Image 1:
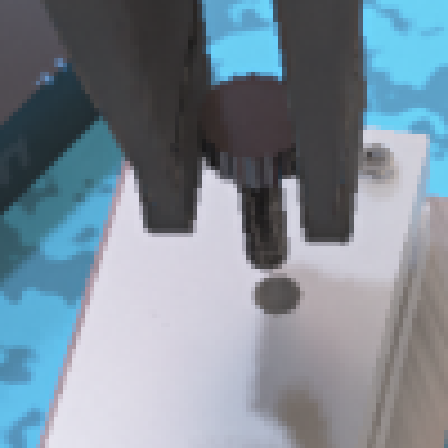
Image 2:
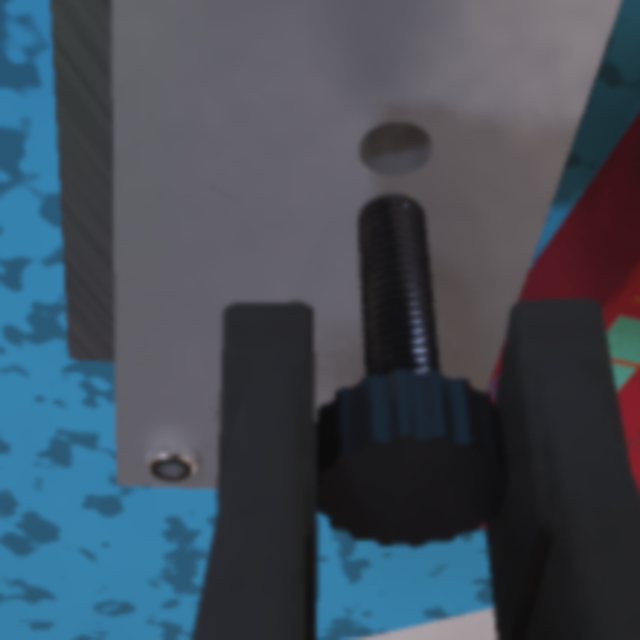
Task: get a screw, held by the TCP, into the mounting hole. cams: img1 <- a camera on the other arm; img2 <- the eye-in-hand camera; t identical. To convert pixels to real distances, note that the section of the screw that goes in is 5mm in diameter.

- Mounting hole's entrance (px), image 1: (277, 294)
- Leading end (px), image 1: (267, 254)
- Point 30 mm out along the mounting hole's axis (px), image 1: (259, 131)
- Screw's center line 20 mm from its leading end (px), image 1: (255, 139)
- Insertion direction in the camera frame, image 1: [-0.01, 0.48, 0.88]
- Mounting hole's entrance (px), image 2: (395, 149)
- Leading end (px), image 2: (391, 216)
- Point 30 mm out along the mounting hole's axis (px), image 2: (420, 487)
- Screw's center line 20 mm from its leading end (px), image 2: (407, 442)
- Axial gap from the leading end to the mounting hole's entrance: 7.3 mm
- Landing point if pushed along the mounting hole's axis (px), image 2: (386, 146)
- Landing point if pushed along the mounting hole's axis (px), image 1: (271, 291)
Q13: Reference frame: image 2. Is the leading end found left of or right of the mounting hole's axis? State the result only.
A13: Left
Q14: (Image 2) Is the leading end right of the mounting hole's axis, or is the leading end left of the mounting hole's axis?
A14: Left
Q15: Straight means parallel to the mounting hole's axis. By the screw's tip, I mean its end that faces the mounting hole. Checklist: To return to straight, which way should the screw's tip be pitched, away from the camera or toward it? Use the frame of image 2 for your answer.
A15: The tip should be pitched 1.8° toward the camera.
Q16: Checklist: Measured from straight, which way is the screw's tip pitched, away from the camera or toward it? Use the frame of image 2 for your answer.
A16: The tip is pitched 1.8° away from the camera.
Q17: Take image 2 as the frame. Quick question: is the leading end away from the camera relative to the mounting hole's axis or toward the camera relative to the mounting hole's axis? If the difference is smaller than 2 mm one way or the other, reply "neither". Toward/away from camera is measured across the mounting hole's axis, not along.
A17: neither
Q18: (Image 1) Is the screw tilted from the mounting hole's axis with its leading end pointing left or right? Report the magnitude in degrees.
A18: Left, 0.4°
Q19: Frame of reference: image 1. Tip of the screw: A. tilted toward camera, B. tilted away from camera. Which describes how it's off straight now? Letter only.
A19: A
